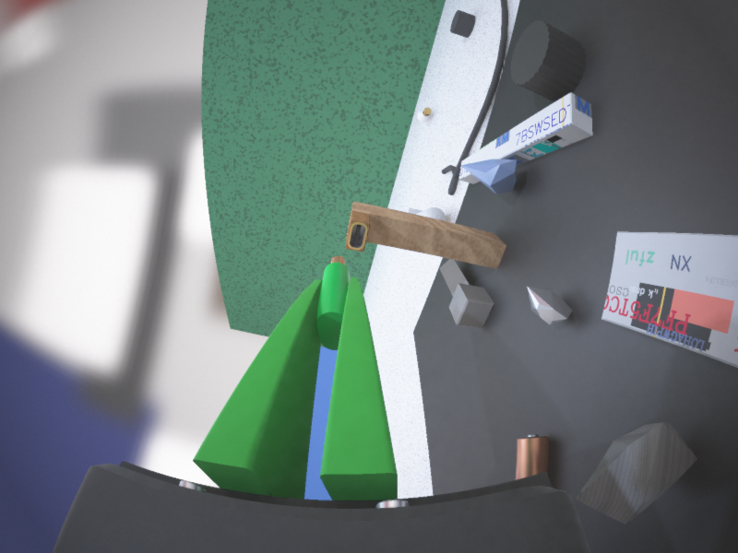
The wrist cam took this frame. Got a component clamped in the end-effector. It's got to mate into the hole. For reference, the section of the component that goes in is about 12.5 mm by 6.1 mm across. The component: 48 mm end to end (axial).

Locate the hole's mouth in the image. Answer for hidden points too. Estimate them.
(357, 236)
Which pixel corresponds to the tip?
(339, 267)
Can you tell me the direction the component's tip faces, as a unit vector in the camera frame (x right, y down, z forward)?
[-0.04, -0.48, 0.88]
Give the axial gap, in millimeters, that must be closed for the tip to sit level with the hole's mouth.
18.8 mm
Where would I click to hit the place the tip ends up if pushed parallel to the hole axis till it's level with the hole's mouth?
(341, 251)
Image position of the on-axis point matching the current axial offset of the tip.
(356, 250)
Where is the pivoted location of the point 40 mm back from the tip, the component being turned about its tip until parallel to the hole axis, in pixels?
(330, 317)
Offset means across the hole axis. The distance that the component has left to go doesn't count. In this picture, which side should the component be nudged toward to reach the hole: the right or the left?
It should be nudged toward the right.
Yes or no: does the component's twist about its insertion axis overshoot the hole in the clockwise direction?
No
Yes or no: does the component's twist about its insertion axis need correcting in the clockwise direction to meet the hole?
Yes
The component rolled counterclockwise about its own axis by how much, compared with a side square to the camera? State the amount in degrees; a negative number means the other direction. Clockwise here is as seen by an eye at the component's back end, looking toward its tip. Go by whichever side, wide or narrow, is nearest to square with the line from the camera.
12
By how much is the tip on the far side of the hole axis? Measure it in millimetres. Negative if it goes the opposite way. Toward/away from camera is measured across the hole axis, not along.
10.0
